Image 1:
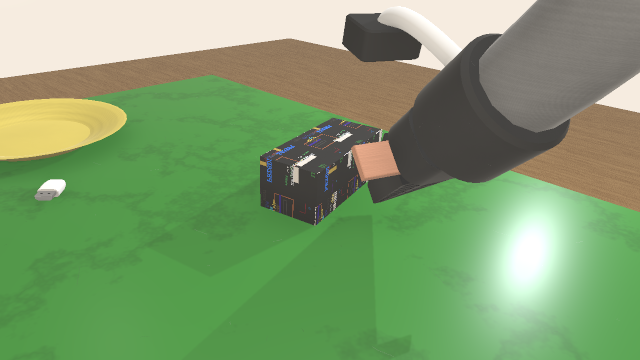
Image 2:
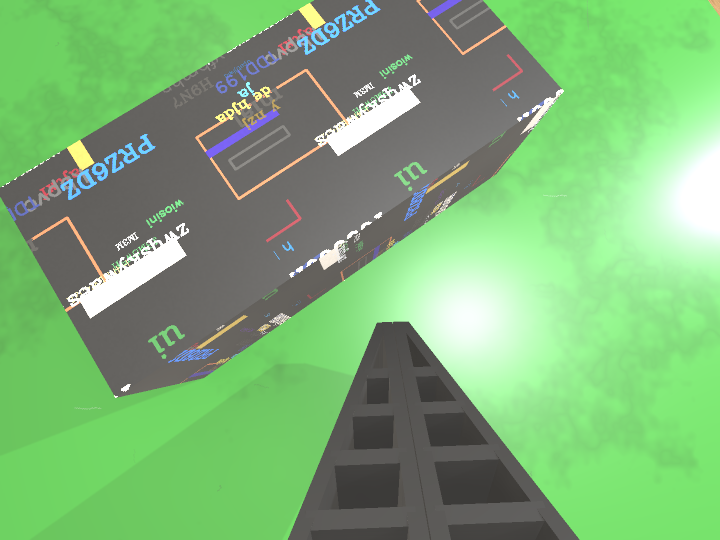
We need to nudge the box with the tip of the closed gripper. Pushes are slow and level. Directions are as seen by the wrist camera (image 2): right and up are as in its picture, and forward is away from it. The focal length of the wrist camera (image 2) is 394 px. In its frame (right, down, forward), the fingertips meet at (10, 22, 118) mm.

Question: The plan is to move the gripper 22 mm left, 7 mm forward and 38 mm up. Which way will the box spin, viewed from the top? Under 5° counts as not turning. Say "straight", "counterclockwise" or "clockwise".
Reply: straight

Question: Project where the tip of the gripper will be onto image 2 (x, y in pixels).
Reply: (320, 220)

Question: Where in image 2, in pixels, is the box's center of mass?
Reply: (302, 180)

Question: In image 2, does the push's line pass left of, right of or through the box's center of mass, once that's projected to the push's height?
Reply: Through it
